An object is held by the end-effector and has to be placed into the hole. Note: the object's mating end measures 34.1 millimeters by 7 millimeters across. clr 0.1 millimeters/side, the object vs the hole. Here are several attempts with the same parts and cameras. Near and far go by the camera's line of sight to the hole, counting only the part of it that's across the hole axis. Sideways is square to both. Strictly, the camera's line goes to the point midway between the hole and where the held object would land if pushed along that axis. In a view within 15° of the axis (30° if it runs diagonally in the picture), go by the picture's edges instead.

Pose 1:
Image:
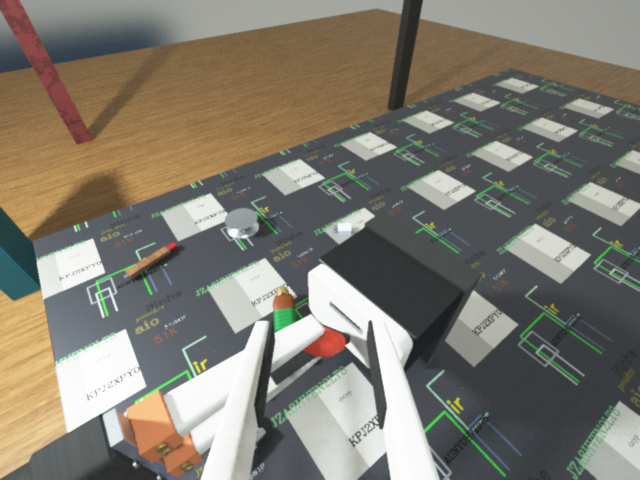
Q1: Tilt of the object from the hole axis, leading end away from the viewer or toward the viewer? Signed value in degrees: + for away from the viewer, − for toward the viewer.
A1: 33
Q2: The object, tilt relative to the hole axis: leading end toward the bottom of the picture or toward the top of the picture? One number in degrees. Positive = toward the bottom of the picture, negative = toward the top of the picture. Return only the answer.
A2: 11
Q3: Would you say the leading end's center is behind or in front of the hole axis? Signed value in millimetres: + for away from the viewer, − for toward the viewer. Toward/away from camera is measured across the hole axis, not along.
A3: 2.8
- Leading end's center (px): [330, 331]
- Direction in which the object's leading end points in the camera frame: [0.60, 0.00, 0.80]

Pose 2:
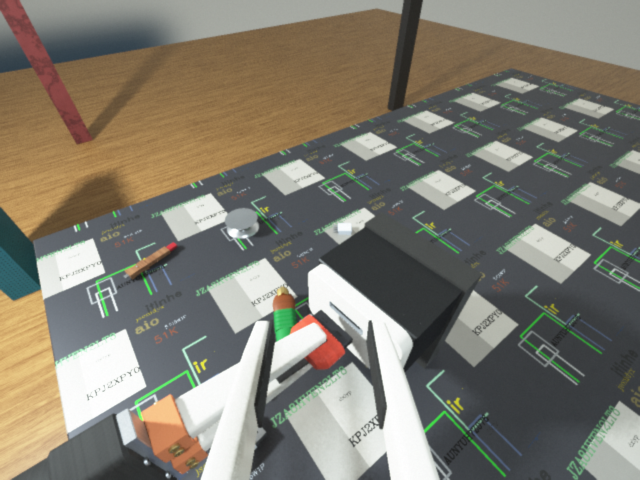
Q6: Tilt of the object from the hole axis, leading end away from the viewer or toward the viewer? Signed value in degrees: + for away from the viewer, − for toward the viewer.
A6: 0
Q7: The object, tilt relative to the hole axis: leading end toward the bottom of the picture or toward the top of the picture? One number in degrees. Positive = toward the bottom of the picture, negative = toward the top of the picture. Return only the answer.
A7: 0
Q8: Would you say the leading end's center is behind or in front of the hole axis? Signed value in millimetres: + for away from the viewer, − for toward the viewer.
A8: 0.0
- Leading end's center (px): [336, 325]
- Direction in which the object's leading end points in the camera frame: [0.74, -0.48, 0.47]

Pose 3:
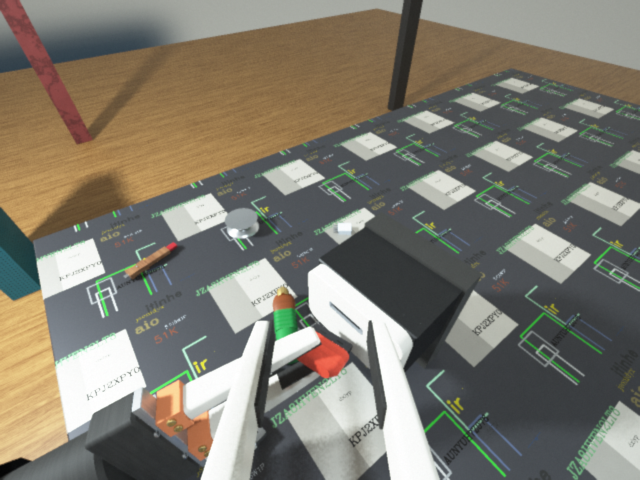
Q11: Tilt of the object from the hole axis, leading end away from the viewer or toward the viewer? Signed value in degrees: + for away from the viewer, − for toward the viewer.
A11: 19
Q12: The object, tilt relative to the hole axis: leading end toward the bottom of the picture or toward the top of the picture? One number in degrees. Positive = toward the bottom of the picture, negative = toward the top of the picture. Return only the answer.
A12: -8
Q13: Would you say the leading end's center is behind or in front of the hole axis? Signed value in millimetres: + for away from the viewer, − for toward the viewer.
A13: 18.1
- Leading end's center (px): [333, 336]
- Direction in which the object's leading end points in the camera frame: [0.53, -0.40, 0.75]

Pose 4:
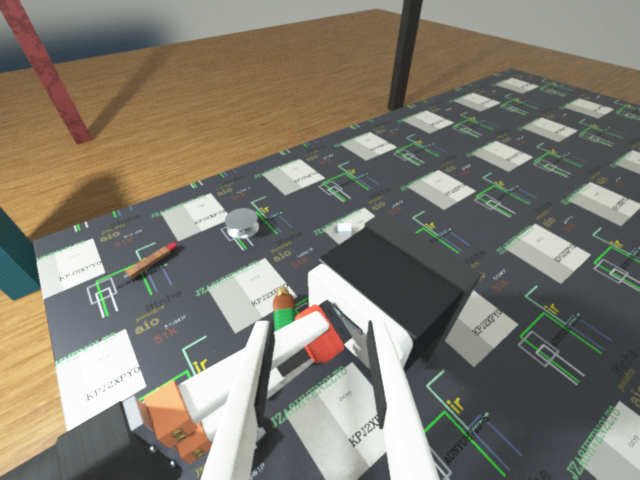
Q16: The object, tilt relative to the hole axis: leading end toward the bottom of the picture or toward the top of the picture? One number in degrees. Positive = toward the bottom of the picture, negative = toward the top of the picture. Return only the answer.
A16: 3
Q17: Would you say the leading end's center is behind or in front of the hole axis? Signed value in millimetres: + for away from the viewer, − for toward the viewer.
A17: 0.4
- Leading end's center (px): [338, 318]
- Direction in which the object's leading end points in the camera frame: [0.76, -0.43, 0.49]
